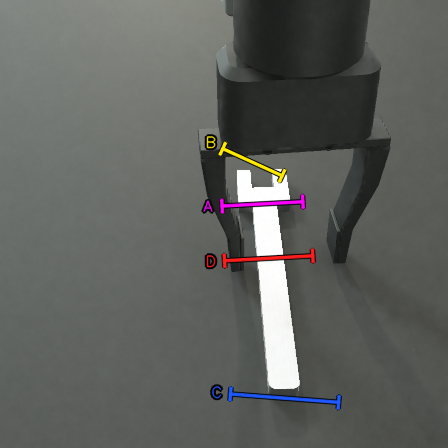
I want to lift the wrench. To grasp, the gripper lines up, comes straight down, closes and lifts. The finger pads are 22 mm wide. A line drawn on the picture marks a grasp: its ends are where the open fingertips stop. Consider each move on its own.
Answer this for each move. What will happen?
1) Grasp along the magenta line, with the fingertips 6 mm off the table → It's held firmly, and lifts cleanly.
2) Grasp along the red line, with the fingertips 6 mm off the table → It's held firmly, and lifts cleanly.
